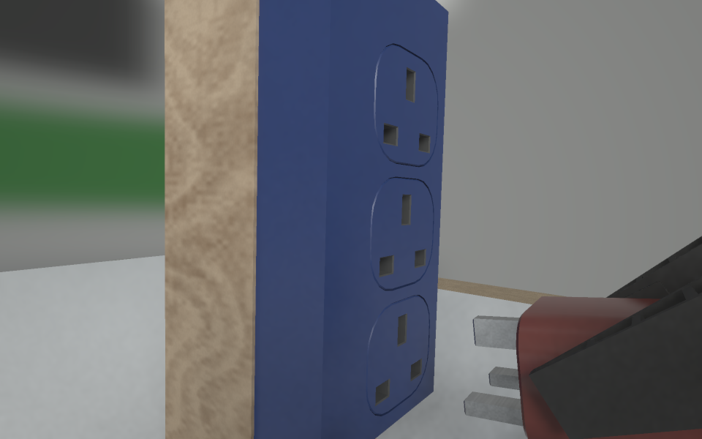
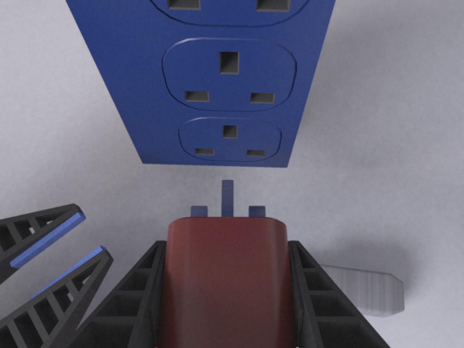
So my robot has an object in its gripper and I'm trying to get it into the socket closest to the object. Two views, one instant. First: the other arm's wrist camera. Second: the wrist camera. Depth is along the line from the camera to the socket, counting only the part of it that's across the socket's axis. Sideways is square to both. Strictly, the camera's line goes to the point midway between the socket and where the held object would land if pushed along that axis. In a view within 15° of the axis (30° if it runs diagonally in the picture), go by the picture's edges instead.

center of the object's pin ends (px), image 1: [477, 355]
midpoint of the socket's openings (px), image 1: [401, 352]
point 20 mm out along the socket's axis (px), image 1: [459, 368]
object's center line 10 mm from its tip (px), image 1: [512, 359]
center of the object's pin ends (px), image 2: [227, 195]
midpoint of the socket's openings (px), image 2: [230, 141]
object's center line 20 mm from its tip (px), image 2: [227, 247]
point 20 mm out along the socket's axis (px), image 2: [228, 187]
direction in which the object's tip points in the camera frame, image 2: [0.00, -0.85, 0.53]
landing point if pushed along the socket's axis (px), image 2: [230, 135]
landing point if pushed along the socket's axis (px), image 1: [402, 336]

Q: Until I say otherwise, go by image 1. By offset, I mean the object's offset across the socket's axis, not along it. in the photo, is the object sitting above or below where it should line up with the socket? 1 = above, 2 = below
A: 1

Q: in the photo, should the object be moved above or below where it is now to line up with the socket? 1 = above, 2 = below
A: 2

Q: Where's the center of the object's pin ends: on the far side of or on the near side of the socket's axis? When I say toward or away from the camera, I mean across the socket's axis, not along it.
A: near side

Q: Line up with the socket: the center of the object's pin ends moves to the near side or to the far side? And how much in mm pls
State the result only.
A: 1.8 mm to the far side

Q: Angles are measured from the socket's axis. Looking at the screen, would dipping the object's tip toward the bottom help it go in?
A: No

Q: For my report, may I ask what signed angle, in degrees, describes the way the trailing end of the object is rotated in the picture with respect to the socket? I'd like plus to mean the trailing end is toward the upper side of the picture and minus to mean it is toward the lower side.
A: +8°

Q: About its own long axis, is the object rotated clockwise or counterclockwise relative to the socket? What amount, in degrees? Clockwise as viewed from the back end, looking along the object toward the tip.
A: 0 deg

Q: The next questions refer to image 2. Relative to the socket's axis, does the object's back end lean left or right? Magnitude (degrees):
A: 2 deg right
